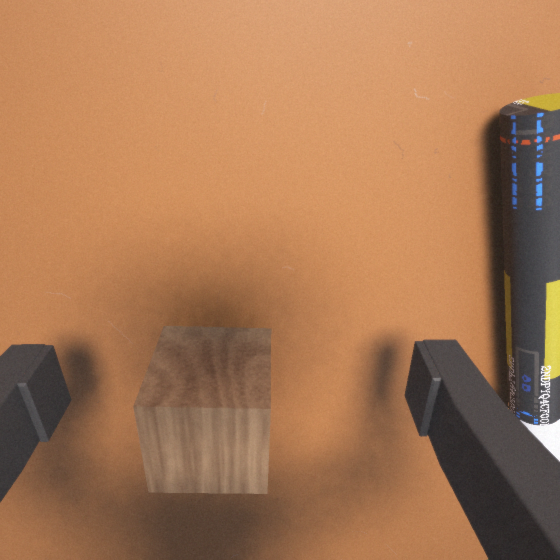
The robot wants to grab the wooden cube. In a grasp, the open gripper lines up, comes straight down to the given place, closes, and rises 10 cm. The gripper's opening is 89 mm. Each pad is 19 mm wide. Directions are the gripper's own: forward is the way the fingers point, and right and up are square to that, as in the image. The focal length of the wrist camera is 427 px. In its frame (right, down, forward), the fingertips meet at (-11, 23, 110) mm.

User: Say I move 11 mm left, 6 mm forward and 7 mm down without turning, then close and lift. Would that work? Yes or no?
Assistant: Yes
